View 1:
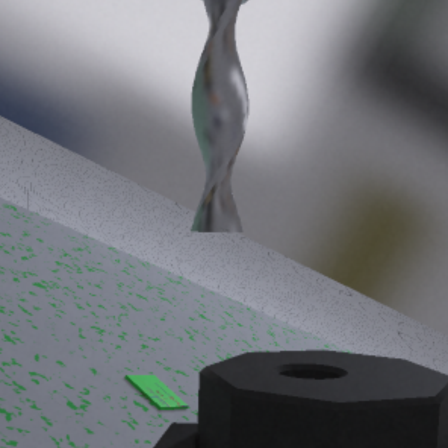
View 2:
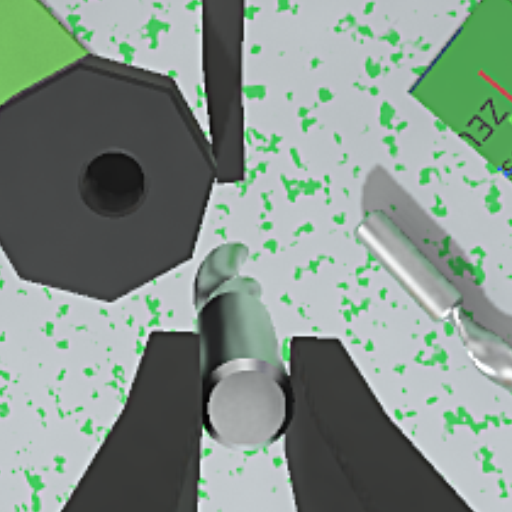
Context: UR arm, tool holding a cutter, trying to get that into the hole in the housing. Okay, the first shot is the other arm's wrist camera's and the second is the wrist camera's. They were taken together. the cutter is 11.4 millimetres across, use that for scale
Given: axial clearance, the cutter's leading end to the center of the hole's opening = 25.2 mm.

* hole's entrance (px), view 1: (310, 371)
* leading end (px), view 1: (217, 231)
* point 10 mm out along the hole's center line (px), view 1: (313, 319)
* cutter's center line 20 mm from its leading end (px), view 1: (219, 130)
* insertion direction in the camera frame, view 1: [-0.06, 0.99, 0.12]
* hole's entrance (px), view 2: (113, 183)
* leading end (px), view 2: (222, 264)
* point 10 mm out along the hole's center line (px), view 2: (110, 192)
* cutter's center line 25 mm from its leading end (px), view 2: (228, 296)
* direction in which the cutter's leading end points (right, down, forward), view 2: [-0.06, -0.11, 0.99]
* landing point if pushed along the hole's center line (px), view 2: (218, 234)
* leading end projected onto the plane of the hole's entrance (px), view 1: (212, 353)
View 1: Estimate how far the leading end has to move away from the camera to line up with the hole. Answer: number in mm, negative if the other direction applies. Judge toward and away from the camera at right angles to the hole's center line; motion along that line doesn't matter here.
-13.8
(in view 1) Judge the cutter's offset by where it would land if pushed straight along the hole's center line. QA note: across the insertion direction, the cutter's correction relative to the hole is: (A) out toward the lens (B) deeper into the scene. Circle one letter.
A
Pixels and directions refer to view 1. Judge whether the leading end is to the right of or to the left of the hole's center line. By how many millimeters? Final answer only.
left, 19.6 mm
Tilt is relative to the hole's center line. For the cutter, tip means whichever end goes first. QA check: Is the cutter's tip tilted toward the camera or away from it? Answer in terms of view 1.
The tip is tilted 2° away from the camera.
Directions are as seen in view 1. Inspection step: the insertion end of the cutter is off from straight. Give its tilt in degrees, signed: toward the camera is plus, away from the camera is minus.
-2°
